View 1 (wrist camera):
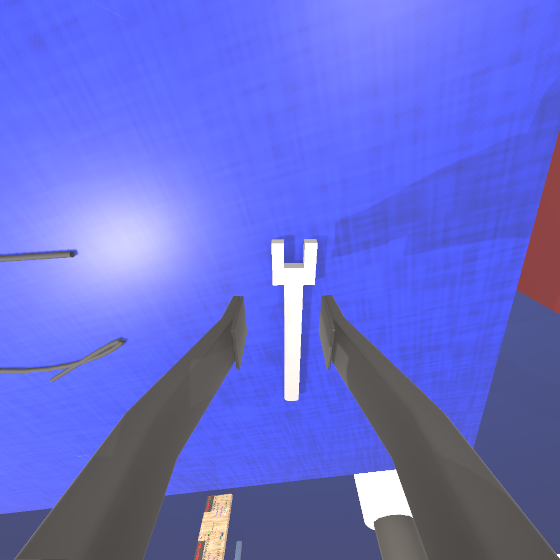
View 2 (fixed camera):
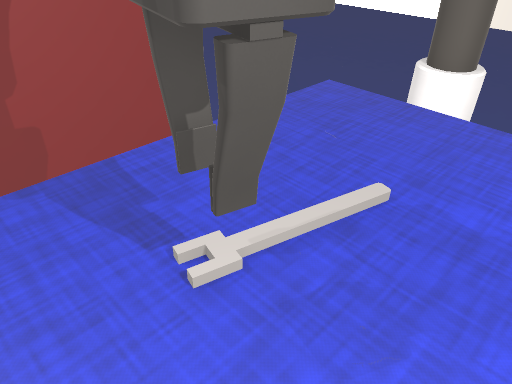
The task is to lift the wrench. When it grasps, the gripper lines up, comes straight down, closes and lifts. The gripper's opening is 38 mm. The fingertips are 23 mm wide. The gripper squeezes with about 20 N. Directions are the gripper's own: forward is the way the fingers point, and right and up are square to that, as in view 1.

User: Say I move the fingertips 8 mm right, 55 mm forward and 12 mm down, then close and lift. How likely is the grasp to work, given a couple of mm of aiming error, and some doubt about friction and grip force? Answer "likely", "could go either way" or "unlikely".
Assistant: likely

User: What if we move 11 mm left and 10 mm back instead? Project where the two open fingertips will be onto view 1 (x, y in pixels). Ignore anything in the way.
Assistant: [218, 328] and [298, 327]

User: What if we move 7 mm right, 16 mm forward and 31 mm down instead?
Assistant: [263, 338] and [323, 337]
